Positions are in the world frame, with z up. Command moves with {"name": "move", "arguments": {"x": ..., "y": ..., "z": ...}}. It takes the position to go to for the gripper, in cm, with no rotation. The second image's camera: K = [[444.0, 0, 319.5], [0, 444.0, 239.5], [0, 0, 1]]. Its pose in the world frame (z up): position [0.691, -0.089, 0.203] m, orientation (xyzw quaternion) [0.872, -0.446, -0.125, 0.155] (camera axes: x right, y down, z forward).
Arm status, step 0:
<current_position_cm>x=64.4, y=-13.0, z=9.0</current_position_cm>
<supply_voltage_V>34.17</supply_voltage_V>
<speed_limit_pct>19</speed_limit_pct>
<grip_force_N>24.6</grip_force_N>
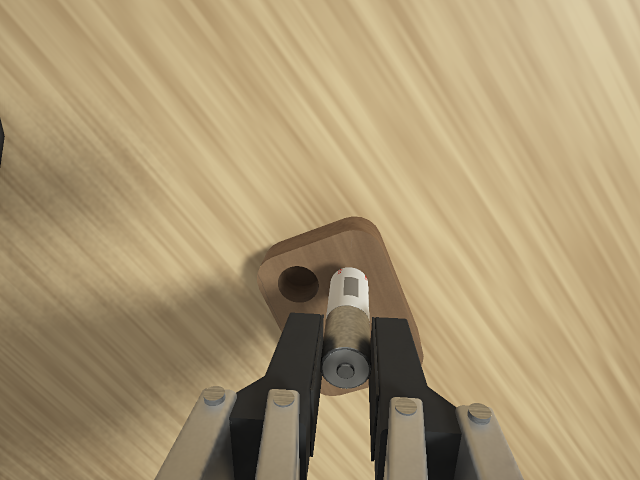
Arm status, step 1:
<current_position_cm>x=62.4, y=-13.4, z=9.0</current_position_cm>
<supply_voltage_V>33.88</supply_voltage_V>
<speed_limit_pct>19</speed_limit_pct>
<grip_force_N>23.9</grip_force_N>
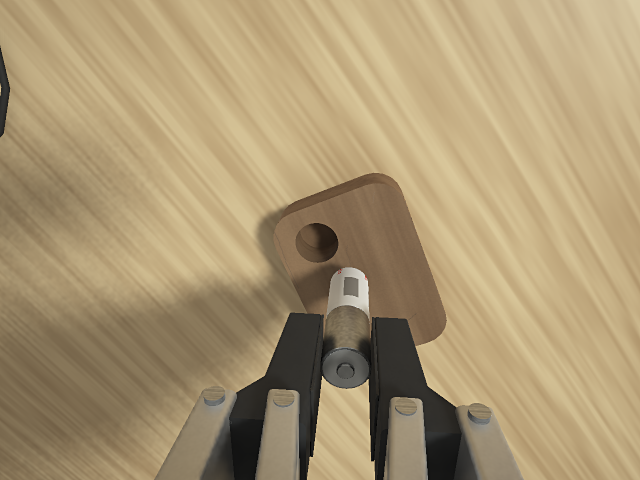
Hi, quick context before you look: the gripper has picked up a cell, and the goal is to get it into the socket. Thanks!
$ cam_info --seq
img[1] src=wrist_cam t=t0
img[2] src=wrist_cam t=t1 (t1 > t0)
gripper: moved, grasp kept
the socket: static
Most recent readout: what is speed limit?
19%
